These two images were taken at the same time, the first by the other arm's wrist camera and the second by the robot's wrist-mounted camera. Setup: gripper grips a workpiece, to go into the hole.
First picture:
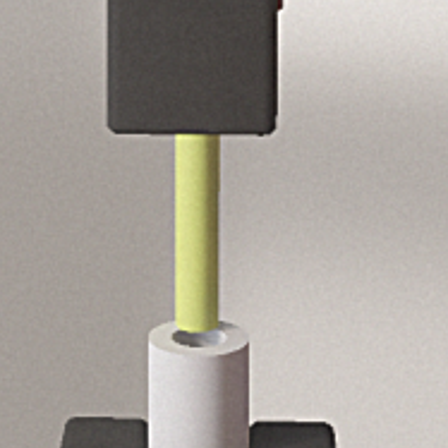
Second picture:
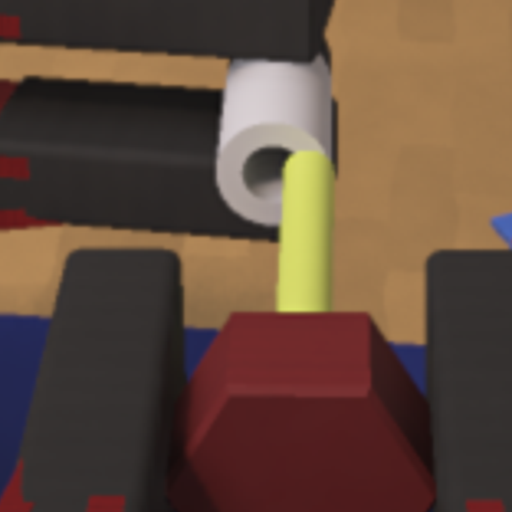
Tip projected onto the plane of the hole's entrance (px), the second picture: (309, 171)
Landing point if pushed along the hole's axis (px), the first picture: (197, 325)
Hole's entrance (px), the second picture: (273, 173)
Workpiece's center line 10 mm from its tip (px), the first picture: (197, 230)
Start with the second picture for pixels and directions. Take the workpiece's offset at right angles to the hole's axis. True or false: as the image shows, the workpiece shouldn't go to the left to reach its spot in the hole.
False
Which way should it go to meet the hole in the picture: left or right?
Left
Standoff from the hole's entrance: 0.2 mm
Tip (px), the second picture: (309, 172)
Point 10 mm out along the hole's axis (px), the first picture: (199, 240)
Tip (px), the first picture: (197, 324)
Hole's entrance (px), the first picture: (198, 336)
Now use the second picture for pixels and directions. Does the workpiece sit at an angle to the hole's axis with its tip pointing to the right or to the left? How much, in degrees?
0°
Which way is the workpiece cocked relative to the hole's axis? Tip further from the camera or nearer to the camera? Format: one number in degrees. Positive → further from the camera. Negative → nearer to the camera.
0
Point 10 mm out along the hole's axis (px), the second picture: (269, 235)
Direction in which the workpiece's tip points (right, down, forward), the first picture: [0.00, 0.99, 0.13]
